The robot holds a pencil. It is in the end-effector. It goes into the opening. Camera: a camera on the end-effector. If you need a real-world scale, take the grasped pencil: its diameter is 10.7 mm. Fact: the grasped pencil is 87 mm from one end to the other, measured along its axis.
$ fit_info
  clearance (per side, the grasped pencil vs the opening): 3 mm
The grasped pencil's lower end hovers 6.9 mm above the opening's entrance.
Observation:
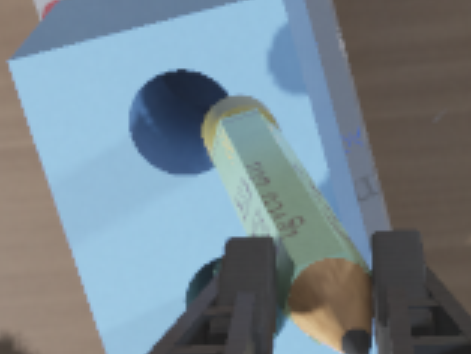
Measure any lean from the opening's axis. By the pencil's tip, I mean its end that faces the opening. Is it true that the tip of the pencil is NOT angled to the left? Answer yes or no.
no

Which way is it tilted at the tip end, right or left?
left

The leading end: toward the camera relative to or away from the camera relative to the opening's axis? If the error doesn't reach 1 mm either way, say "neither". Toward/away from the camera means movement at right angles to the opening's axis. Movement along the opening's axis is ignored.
Toward

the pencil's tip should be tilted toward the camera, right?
yes

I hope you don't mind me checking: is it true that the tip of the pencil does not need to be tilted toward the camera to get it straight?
No

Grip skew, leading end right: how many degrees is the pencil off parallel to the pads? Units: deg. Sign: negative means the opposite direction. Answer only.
-11.5

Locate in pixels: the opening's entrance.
(183, 123)

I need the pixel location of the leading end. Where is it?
(238, 129)

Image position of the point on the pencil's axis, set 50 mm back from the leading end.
(297, 237)

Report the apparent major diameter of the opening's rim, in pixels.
111 px

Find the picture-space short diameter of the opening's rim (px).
105 px

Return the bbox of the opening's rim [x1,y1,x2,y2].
[128, 69, 238, 175]

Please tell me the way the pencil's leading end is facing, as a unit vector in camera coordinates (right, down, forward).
[-0.19, -0.34, 0.92]

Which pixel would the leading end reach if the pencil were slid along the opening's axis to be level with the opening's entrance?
(240, 116)

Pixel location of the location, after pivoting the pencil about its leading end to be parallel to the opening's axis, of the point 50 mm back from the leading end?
(212, 247)
